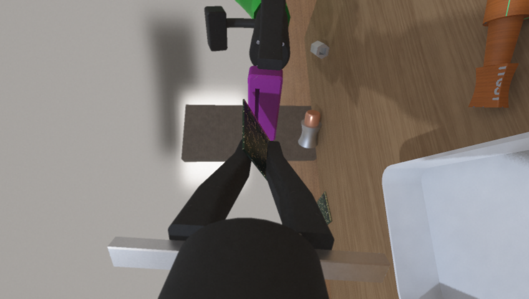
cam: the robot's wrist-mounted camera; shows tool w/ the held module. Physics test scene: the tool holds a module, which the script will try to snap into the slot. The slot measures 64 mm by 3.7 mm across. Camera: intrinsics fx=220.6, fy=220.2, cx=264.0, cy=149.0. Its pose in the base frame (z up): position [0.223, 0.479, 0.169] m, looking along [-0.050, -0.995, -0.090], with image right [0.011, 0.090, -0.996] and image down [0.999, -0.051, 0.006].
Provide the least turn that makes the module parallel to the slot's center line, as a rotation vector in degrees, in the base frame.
[4, -5, -5]
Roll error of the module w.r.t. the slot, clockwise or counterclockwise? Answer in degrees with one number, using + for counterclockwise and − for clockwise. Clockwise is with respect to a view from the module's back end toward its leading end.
28
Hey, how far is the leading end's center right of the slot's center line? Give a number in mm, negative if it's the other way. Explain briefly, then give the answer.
Leading end at (258, 123), slot at (256, 116)
Gap along the axis ≈ 13.4 mm
Pushed straight in, it lands at (259, 114)
Its miss has a component of 2.9 px right
Scale that way ≈ 1.0 px/mm
Offset = 2.9 / 1.0 = 2.9 mm
So: 2.9
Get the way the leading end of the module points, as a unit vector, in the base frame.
[-0.74, -0.67, 0.00]
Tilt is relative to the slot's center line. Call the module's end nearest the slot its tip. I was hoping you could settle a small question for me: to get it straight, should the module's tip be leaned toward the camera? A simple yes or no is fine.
Yes
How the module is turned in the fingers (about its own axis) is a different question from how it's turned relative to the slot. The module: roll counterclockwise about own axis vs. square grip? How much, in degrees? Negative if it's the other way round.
28
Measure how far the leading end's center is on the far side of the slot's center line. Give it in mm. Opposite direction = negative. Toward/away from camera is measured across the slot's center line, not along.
-2.5
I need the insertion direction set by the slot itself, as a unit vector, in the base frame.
[-0.79, -0.60, -0.11]
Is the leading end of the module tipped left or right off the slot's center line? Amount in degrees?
Left, 6°
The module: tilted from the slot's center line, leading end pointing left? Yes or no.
Yes
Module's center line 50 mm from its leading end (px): (262, 162)
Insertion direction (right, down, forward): [0.04, -0.76, 0.65]
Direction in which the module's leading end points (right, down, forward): [-0.07, -0.71, 0.70]
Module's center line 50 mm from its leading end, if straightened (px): (255, 165)
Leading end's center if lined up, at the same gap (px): (255, 125)
